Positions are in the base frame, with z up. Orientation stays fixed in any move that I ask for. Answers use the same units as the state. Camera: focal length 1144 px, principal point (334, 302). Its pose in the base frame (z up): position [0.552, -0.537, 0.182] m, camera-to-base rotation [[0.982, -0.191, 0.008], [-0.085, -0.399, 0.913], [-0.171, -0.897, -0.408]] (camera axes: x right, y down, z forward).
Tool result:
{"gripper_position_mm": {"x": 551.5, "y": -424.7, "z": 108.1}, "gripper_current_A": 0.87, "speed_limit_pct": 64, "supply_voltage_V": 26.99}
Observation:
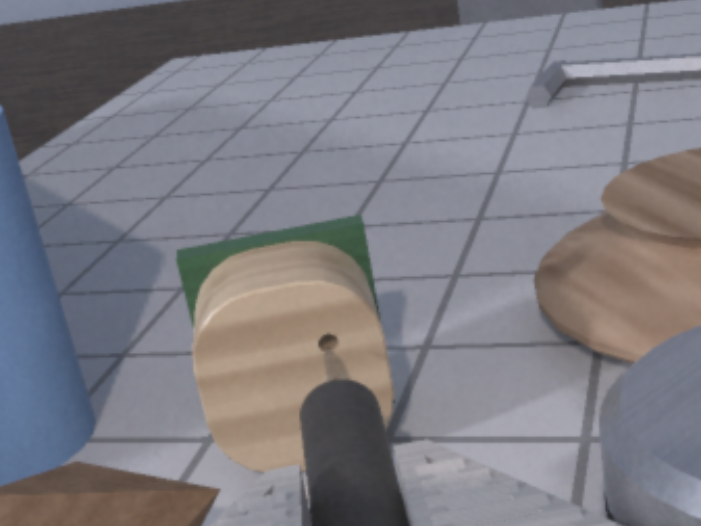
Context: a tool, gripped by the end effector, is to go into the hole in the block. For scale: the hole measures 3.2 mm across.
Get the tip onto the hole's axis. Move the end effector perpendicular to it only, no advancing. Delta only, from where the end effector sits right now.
{"x": 0.2, "y": 0.0, "z": -0.4}
